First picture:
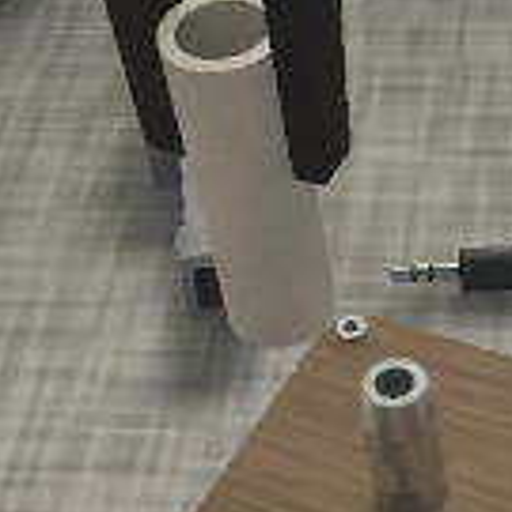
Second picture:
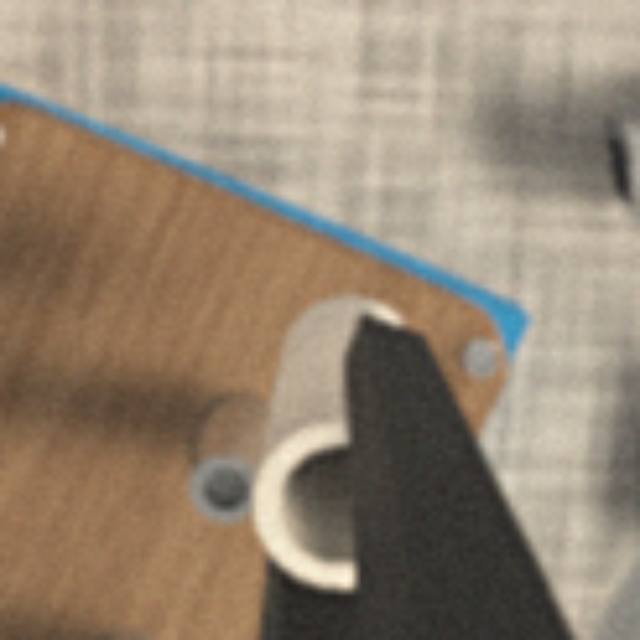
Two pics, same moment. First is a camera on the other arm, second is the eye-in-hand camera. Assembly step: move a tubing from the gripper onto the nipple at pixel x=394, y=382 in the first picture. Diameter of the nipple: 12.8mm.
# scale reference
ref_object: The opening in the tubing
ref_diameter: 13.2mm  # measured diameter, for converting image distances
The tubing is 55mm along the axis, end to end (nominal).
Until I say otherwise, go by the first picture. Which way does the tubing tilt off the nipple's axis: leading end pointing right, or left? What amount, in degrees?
0.0 deg

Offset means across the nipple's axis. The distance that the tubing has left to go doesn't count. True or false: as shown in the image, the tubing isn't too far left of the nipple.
False

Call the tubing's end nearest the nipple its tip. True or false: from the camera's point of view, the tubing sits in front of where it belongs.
False
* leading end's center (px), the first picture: (283, 308)
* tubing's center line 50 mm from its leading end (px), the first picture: (228, 57)
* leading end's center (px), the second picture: (348, 361)
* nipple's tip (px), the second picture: (225, 489)
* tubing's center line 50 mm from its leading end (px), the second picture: (343, 490)
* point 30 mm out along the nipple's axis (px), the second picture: (204, 574)
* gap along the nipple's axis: 0.1 mm
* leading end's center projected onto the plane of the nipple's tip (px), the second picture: (348, 361)
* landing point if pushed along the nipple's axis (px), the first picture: (283, 309)
